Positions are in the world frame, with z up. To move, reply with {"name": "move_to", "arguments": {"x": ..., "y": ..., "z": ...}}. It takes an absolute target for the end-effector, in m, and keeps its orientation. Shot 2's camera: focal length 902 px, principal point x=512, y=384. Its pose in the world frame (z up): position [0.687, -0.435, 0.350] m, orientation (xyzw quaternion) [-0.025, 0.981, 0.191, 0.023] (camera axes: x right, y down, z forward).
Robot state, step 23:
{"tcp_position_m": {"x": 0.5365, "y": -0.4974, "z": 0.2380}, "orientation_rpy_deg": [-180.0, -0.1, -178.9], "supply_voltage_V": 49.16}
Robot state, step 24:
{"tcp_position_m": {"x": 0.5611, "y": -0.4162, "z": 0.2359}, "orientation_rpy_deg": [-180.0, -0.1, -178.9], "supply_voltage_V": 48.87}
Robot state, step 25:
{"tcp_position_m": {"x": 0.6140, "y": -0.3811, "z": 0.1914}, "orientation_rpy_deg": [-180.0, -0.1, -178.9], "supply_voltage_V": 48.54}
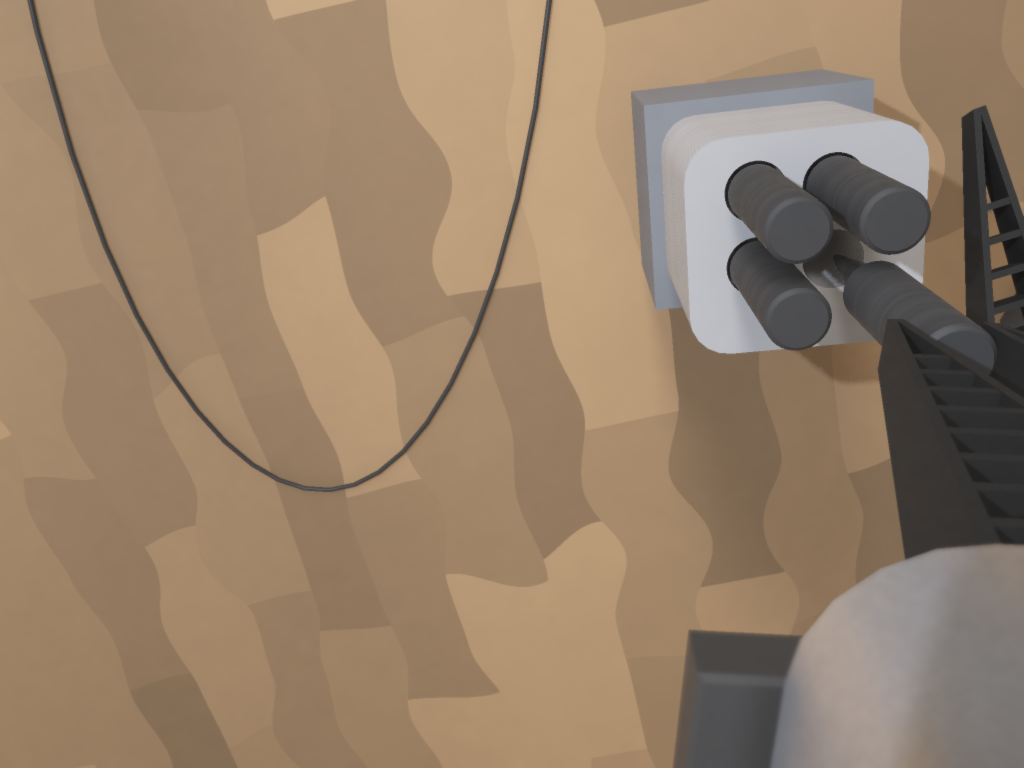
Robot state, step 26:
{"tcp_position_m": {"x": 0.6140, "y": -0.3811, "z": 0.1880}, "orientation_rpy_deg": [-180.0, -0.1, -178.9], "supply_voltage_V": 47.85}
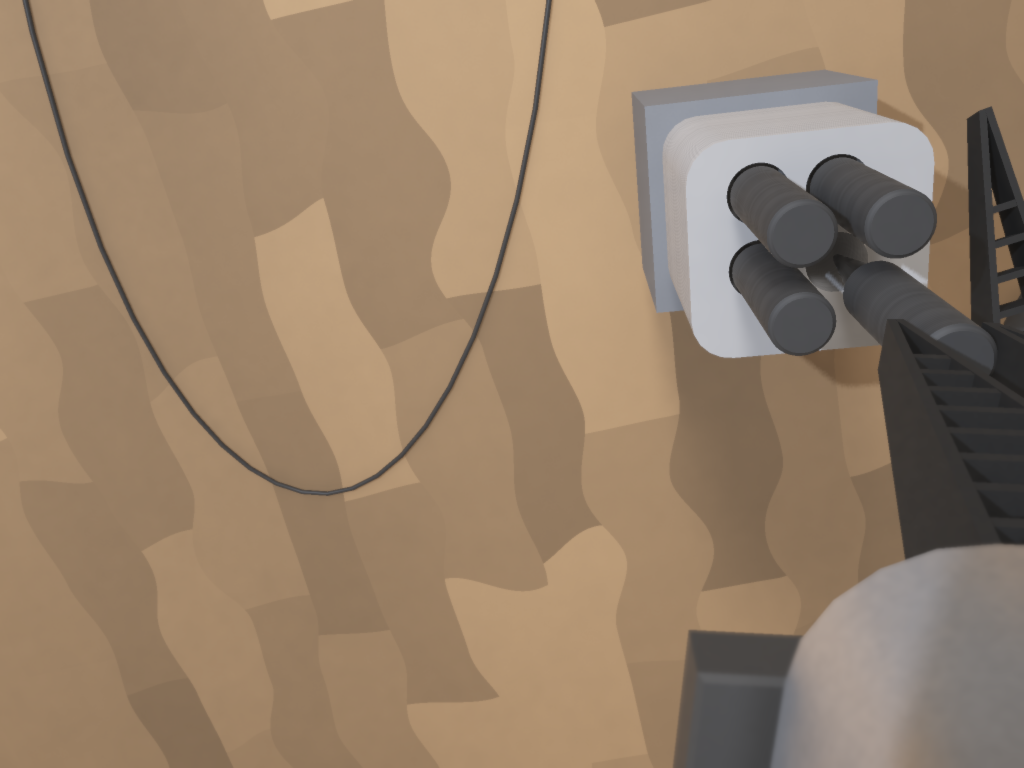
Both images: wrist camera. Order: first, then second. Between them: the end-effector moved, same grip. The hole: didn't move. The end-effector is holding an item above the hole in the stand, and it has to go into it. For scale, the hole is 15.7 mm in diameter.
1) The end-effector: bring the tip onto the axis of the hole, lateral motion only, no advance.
{"name": "move_to", "arguments": {"x": 0.6133, "y": -0.3795, "z": 0.1880}}

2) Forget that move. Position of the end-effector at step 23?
{"x": 0.5365, "y": -0.4974, "z": 0.2380}

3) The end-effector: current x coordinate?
0.6140
